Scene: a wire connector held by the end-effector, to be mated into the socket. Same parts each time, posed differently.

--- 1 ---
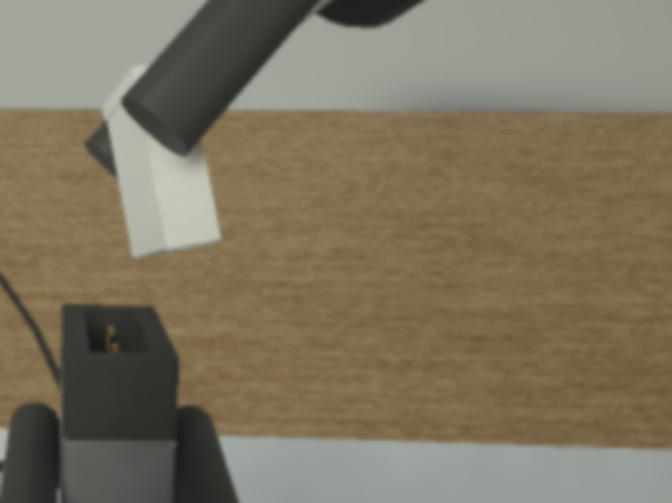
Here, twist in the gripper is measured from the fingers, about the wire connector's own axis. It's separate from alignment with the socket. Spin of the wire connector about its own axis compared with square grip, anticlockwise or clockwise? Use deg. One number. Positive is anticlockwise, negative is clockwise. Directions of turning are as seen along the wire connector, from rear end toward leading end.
0
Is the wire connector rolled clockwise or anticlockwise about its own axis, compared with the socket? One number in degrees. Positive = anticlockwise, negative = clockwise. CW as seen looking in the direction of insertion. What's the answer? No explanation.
7
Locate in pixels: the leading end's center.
(173, 250)
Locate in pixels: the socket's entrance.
(114, 329)
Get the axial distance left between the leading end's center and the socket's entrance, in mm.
10.7

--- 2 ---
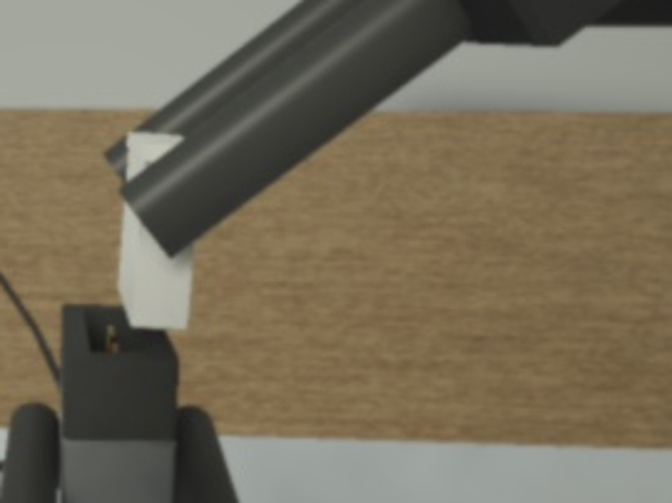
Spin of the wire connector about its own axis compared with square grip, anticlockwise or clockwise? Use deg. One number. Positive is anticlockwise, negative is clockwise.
0
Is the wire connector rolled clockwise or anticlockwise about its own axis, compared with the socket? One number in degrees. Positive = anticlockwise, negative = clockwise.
0
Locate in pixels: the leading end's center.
(149, 308)
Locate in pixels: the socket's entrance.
(114, 329)
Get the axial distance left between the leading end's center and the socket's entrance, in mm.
3.0

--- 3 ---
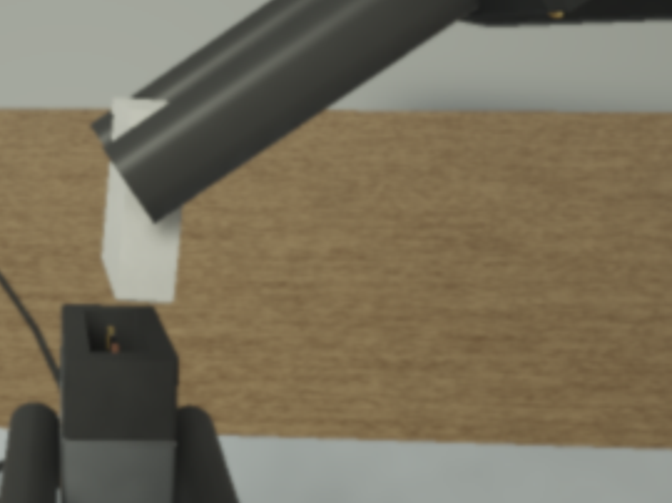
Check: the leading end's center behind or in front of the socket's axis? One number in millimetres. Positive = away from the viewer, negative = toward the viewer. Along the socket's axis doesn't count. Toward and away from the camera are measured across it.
-3.0
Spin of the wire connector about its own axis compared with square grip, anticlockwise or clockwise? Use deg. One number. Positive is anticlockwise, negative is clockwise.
1
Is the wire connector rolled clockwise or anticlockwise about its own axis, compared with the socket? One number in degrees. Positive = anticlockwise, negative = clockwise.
1
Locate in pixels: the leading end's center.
(134, 279)
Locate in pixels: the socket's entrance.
(114, 329)
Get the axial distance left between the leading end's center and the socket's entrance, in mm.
7.4

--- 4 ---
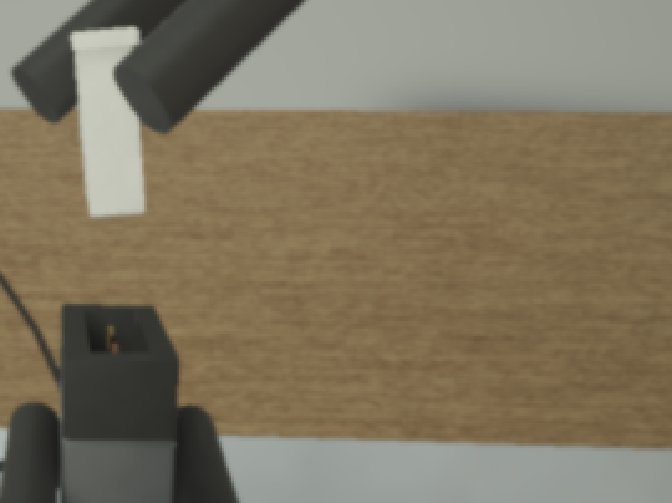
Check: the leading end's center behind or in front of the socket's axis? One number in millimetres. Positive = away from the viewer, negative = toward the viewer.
3.3
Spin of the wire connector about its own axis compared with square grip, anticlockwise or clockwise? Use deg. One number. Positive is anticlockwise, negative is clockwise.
-29
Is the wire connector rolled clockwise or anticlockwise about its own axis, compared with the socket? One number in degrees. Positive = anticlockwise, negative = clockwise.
-1
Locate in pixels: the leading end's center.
(113, 202)
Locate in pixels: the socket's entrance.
(114, 329)
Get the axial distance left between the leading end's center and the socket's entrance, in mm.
16.6

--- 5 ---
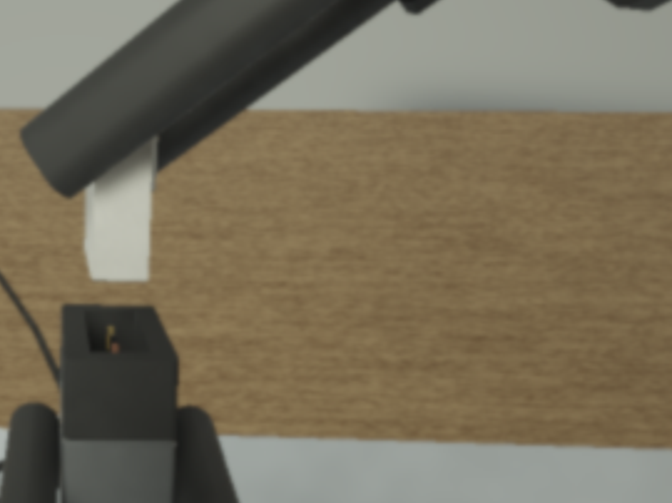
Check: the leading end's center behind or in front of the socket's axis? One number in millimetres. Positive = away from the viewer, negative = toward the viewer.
-0.1
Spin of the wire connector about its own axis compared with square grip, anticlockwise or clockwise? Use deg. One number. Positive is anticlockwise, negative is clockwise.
25
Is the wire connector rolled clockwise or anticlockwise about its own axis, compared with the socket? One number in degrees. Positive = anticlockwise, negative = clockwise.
0
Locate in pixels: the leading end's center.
(113, 265)
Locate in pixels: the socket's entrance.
(114, 329)
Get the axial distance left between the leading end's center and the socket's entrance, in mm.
8.6

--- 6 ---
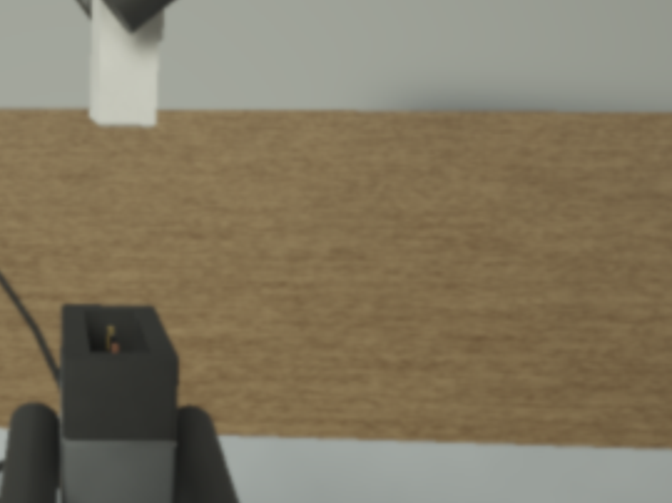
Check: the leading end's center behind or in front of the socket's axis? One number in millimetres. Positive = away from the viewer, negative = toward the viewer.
0.0
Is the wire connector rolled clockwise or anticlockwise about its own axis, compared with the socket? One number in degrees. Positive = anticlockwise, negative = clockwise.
0
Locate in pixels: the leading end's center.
(119, 122)
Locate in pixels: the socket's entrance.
(114, 329)
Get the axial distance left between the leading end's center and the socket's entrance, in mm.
27.2

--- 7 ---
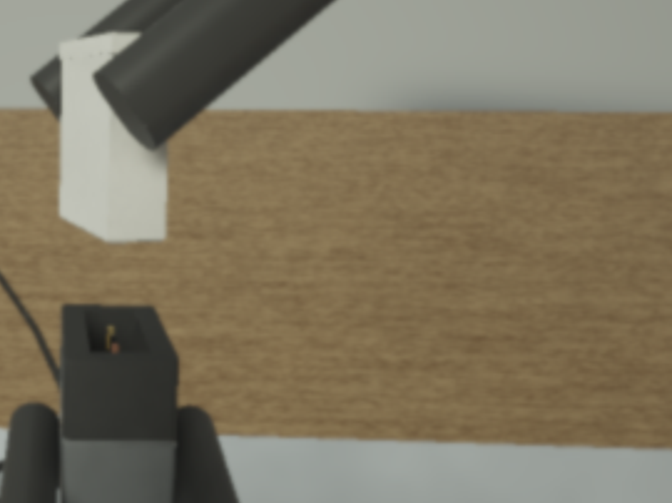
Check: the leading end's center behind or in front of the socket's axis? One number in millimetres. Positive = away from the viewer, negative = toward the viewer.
-8.7
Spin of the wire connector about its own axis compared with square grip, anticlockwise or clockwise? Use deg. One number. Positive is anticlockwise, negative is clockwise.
0
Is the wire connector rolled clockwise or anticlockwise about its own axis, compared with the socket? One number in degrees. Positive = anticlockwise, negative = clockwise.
14
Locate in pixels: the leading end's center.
(107, 228)
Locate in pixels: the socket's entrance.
(114, 329)
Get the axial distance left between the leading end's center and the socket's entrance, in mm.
14.9

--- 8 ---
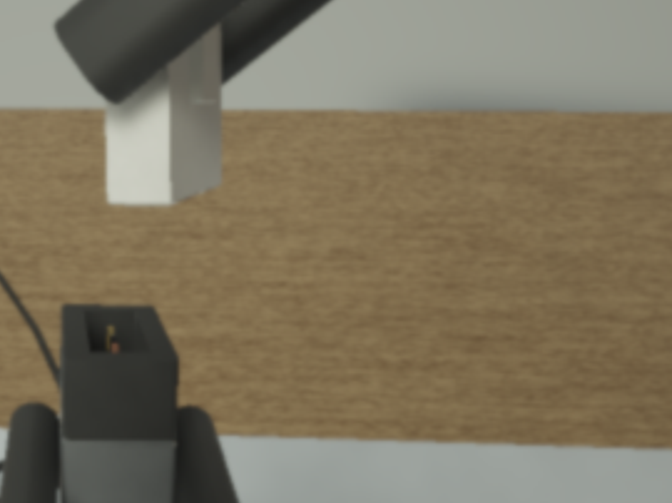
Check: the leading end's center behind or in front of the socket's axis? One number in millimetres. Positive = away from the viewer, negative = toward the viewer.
-14.9
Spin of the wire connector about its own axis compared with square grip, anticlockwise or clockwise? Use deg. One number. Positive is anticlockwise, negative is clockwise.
0
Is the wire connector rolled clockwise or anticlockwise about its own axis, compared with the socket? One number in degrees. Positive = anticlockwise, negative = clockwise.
-26
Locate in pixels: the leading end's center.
(169, 194)
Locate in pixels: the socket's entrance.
(114, 329)
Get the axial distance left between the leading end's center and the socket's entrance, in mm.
19.9
